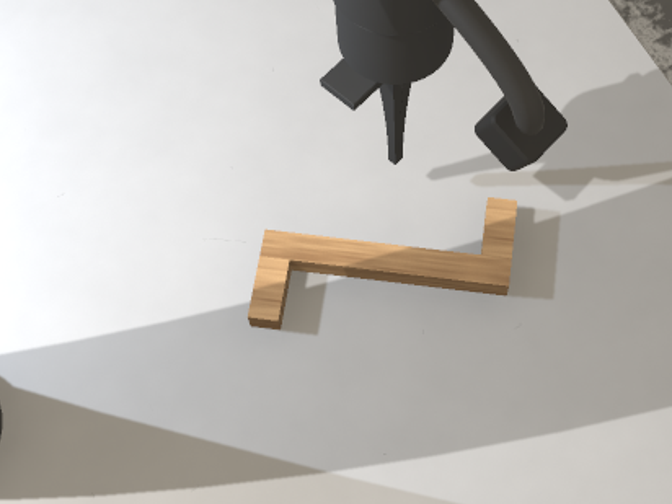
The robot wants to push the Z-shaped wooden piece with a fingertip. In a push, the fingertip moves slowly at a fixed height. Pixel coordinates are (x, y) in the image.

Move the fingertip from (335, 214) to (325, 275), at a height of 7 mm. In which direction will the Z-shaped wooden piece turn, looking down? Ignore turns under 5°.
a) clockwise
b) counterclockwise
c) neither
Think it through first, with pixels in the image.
In the image, it goes mostly down.
The center of mass is at (385, 262).
The push's line passes left of the center of mass.
Pushing down, left of the center of mass, turns it counterclockwise.
Answer: b
